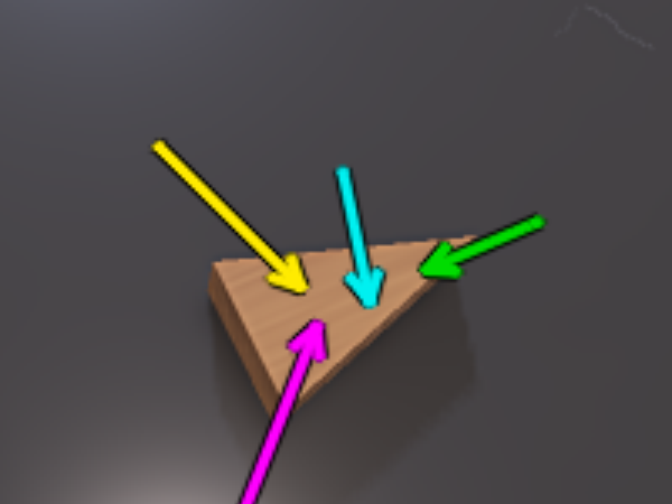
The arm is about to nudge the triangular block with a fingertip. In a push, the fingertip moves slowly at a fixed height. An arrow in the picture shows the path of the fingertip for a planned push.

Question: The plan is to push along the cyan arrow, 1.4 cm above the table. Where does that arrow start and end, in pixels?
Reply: From (342, 171) to (369, 301)

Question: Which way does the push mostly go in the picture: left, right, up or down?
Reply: down

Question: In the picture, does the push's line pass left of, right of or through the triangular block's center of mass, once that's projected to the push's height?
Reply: Right of it

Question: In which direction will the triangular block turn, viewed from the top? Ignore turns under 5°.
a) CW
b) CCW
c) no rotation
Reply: a
